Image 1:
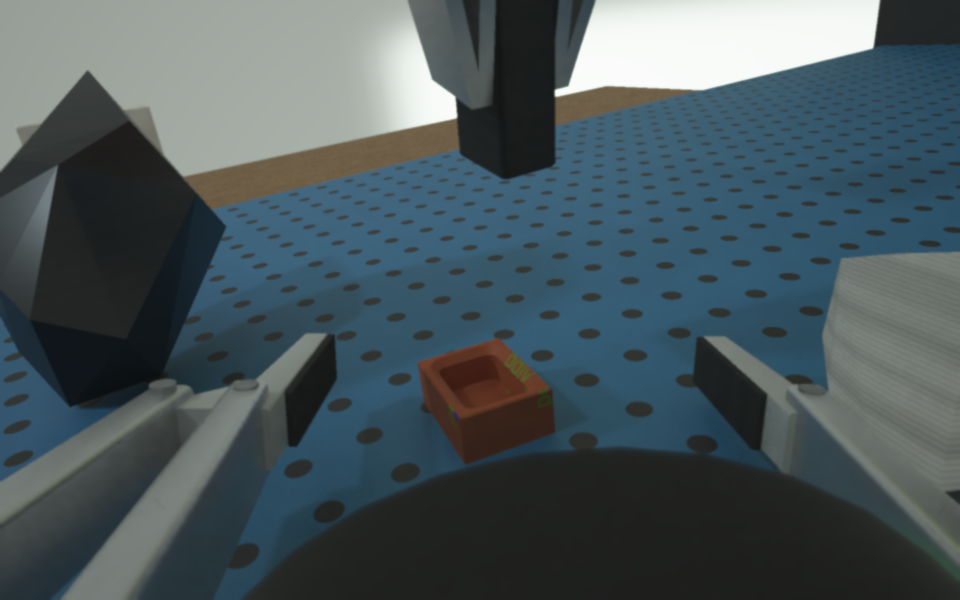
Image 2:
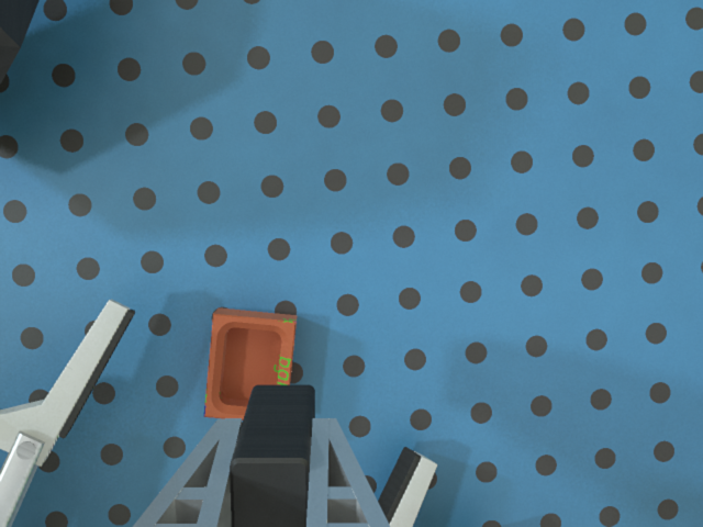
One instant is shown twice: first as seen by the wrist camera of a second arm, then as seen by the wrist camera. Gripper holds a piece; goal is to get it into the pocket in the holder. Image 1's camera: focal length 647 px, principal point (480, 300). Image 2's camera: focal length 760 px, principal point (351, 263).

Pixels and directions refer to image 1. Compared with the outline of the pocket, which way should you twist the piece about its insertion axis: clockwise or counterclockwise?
Twist it clockwise.

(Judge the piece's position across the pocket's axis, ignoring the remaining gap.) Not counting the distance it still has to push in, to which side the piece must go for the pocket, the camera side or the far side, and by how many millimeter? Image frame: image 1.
To the camera side, 3.9 mm.

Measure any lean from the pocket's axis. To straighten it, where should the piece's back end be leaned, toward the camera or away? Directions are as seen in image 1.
It should be leaned away from the camera.

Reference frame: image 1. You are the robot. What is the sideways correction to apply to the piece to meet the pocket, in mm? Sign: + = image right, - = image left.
-11.1 mm

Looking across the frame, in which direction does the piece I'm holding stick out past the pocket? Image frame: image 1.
To the right.

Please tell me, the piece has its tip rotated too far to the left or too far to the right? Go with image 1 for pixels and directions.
Too far to the left.

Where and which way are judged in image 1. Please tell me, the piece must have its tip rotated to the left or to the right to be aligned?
To the right.
